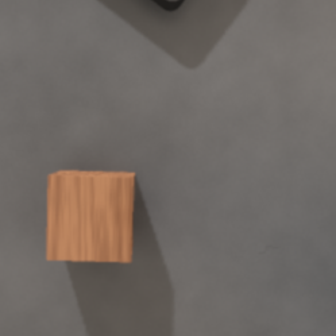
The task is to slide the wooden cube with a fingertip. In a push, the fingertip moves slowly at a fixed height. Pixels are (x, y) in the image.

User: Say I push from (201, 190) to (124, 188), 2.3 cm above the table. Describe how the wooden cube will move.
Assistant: It slides, and turns counterclockwise by about 15° (seen from above).
